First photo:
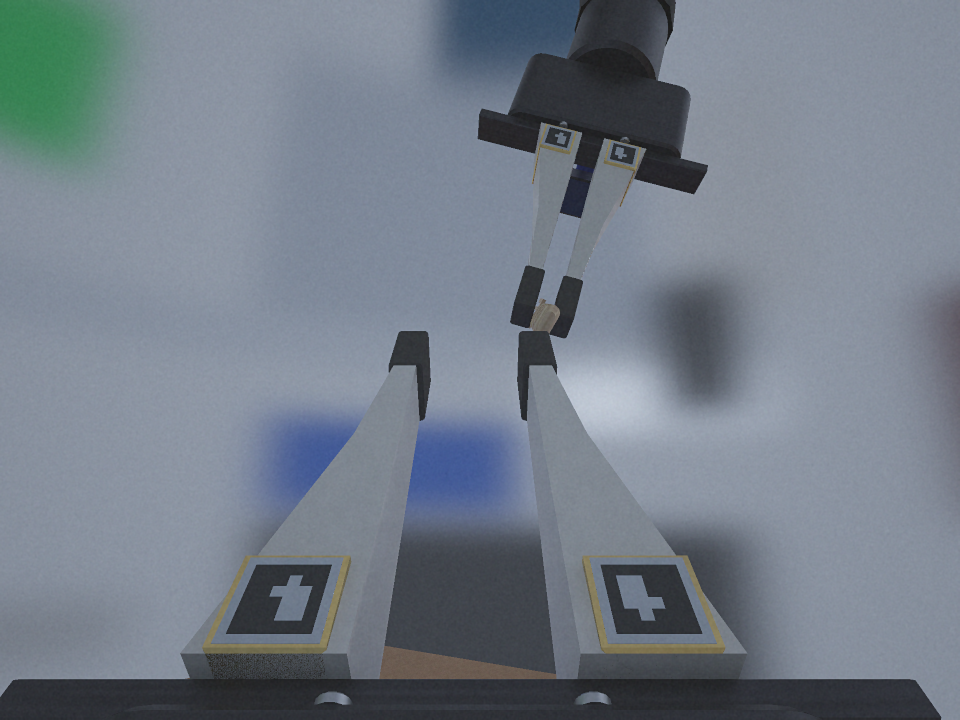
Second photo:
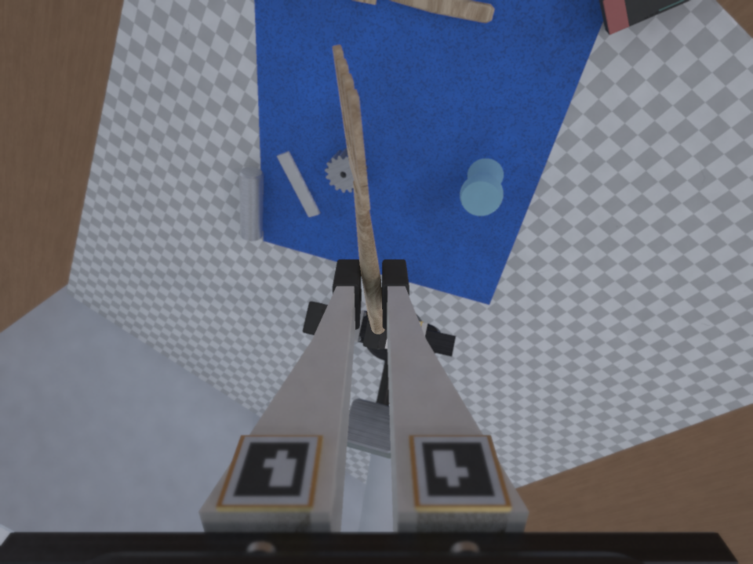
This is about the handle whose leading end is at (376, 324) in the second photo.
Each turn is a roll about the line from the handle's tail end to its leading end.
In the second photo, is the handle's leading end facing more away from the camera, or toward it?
Away

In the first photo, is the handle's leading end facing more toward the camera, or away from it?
Toward

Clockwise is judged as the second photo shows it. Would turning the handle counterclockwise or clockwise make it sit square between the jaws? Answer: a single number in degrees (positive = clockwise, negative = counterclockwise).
+14

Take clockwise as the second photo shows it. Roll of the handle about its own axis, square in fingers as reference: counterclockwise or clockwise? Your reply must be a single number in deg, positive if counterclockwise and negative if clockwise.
+14

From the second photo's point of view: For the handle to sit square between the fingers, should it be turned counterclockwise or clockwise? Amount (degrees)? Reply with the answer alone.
Clockwise, 14°

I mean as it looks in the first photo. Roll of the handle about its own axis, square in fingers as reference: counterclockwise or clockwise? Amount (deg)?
Clockwise, 14°
